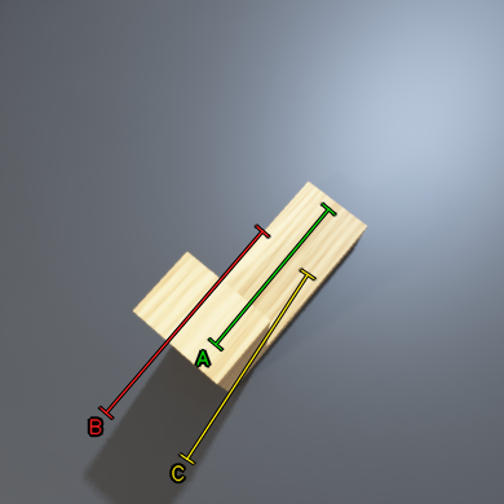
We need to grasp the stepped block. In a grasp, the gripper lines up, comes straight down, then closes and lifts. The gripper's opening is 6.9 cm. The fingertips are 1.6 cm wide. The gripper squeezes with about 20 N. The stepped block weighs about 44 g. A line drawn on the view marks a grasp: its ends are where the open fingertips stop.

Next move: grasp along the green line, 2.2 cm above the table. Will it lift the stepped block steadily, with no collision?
No.
